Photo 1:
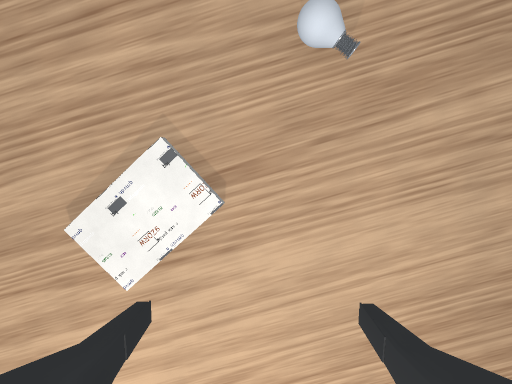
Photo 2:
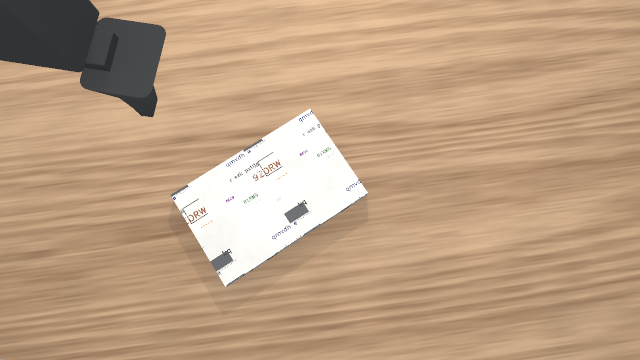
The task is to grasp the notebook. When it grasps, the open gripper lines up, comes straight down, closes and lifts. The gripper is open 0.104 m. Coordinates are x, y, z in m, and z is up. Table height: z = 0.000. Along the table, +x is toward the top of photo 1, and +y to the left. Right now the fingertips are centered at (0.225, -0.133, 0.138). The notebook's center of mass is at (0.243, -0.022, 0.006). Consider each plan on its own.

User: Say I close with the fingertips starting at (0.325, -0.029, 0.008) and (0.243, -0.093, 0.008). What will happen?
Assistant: It's held firmly, and lifts cleanly.

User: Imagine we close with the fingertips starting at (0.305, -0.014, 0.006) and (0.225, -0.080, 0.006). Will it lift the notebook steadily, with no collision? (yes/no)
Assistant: yes

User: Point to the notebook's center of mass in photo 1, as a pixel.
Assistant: (145, 215)

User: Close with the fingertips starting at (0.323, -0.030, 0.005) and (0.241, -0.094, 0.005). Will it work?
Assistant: Yes

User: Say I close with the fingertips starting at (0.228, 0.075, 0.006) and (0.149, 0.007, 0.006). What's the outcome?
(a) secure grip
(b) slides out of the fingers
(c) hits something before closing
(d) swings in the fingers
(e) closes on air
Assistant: e

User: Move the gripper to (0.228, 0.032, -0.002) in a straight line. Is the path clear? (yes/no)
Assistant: no

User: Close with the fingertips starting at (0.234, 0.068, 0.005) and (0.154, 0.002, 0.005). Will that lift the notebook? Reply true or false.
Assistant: false

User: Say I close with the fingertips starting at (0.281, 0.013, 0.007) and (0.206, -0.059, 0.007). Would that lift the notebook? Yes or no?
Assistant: Yes

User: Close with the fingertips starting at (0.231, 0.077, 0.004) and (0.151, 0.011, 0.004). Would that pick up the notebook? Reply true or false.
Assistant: false
